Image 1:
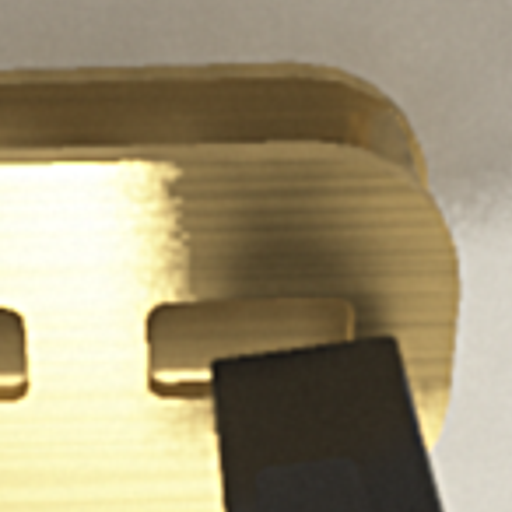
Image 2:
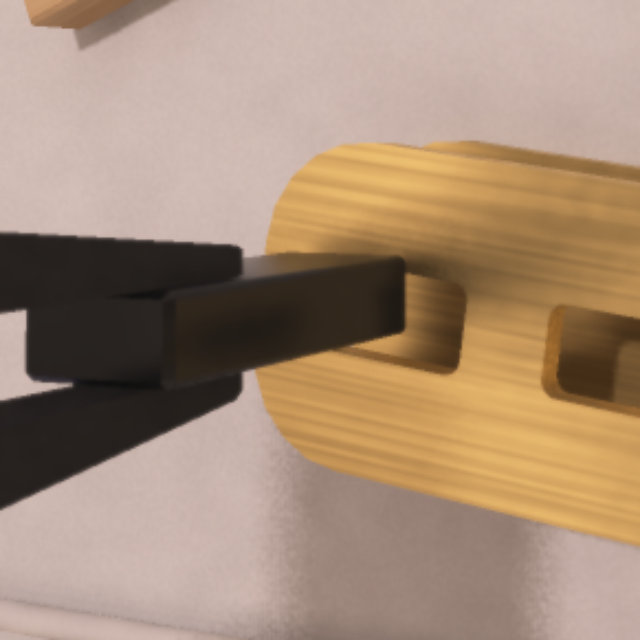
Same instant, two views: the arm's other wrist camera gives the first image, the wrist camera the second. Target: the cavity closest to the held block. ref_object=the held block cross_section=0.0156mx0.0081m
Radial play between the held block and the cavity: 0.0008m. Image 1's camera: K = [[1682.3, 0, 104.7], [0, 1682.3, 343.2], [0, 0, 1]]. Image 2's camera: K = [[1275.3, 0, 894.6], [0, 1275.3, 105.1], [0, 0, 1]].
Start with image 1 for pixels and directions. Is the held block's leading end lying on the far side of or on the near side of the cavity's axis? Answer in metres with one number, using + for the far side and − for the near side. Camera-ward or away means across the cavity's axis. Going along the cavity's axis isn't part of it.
0.0029
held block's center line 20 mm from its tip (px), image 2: x=194, y=319
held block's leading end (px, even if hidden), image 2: x=346, y=291
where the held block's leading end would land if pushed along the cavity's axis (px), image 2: x=358, y=289
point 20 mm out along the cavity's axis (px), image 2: x=249, y=349
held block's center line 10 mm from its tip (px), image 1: x=319, y=455
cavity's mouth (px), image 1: x=248, y=349
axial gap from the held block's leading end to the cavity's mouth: 0.0018 m
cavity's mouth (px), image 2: x=393, y=317
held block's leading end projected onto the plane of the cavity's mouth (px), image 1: x=304, y=370
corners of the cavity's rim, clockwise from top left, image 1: x=143, y=302, x=355, y=296, x=349, y=395, x=145, y=400
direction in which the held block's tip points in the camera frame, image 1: [0.00, -0.55, 0.84]
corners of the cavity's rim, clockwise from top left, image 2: x=330, y=258, x=469, y=285, x=457, y=378, x=320, y=348
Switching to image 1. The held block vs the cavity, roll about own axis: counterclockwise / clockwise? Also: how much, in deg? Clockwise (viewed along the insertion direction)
8 deg counterclockwise
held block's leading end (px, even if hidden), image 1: x=306, y=382
